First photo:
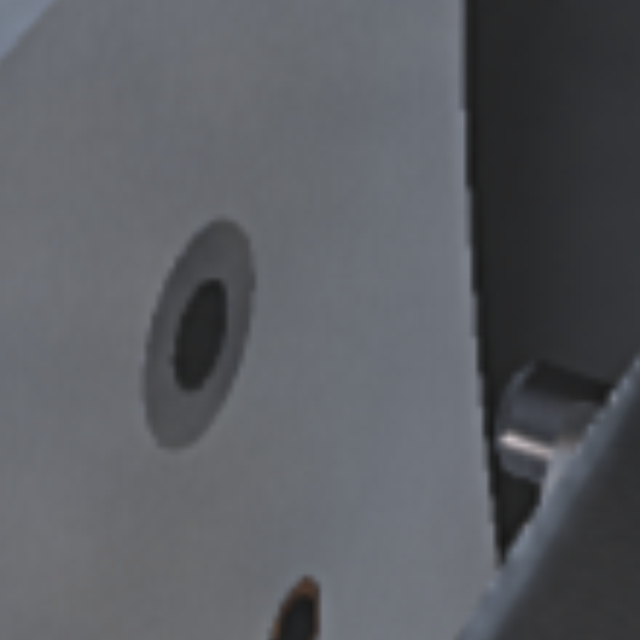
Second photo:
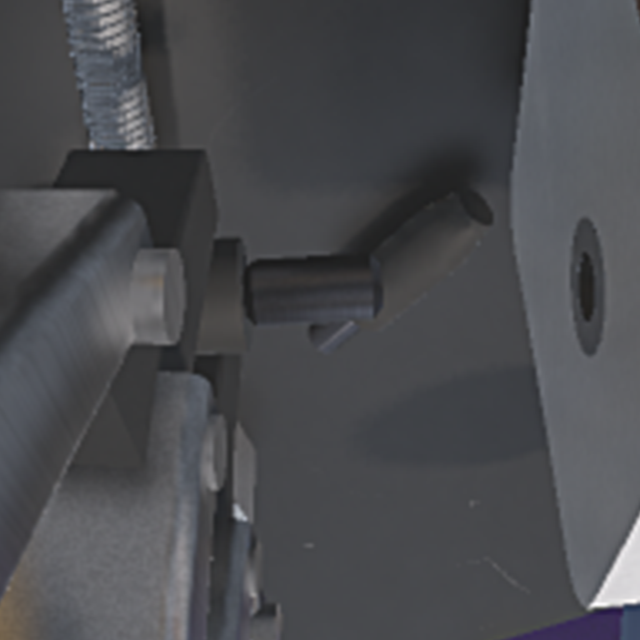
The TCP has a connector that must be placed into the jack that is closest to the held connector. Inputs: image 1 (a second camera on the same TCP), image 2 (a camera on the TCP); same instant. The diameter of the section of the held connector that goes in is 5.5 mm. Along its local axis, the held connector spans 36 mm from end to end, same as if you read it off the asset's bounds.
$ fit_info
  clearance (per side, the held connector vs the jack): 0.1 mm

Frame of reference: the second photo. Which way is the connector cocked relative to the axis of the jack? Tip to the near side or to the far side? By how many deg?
3° to the far side
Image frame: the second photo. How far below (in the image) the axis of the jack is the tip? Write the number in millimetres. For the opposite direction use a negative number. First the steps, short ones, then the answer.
Tip at (380, 284), jack at (587, 287)
Gap along the axis ≈ 16.9 mm
Pushed straight in, it lands at (584, 277)
Its miss has a component of 9.8 px toward the top of the picture
Scale that way ≈ 12.07 px/mm
Offset = 9.8 / 12.07 = 0.8 mm
=> -0.8
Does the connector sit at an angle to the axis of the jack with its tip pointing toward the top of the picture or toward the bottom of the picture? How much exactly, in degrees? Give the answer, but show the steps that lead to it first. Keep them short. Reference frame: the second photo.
Tip at (380, 284)
10 mm back along its center line: (257, 293)
If it were straight, that would be at (257, 287)
The difference has a component of 5.6 px toward the bottom of the picture
At about 12.28 px/mm, that's 5.6 / 12.28 = 0.5 mm
Its tail end leans asin(0.5 / 10) = 3° that way, so its tip points toward the top of the picture
=> 3° up
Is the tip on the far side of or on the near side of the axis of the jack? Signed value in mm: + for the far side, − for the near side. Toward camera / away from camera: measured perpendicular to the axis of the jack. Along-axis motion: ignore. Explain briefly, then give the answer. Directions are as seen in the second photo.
The second photo: tip at (380, 284), jack at (587, 287)
The first photo: tip at (510, 410), jack at (200, 335)
Let g be the gap along the axis, d the offset away from the second photo's camera, and s the offset downward in the second photo
s ≈ -0.8 mm
In the second photo it looks 16.5 mm out along the axis: 0.97 g + 0.24 d = 16.5
In the first photo it looks -0.8 mm across the axis (down is positive): -0.97 d + 0.25 s = -0.8
Solving: g = 16.9 mm, d = 0.6 mm
=> 0.6
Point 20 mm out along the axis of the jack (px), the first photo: (563, 443)
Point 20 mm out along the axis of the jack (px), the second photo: (342, 295)
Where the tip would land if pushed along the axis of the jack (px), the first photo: (209, 321)
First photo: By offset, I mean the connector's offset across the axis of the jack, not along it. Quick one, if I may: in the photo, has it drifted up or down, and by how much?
Up, 0.8 mm
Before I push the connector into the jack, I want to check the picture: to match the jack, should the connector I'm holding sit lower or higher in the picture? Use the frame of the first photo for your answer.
lower
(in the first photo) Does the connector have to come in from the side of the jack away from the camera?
Yes
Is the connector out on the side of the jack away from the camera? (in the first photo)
Yes
